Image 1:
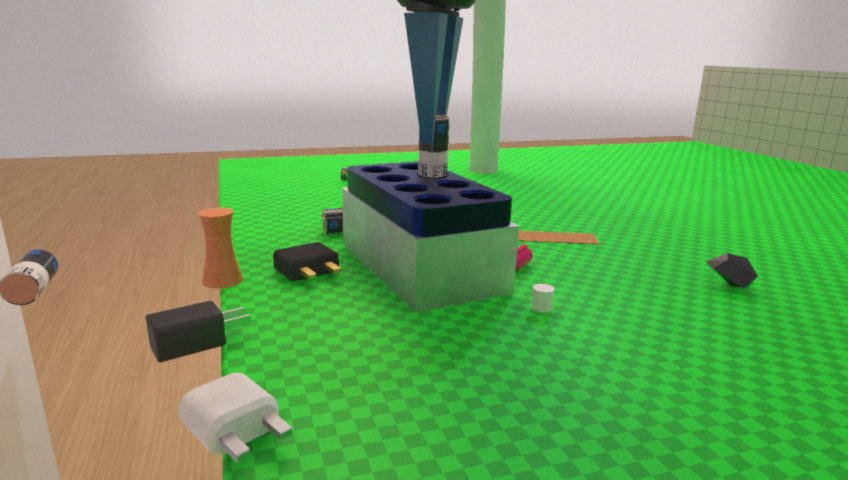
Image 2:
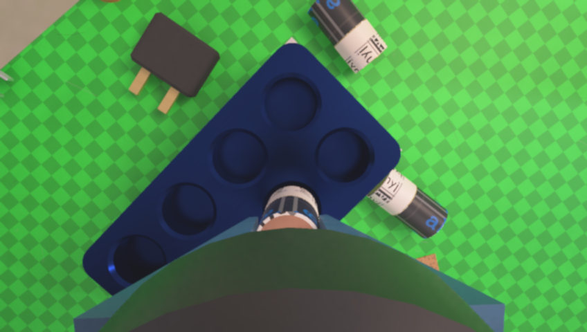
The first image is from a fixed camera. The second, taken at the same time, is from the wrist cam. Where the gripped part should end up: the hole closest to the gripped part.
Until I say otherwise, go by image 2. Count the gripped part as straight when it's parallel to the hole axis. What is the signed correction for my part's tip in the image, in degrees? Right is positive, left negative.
-3°
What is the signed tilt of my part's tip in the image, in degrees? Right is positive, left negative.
3°
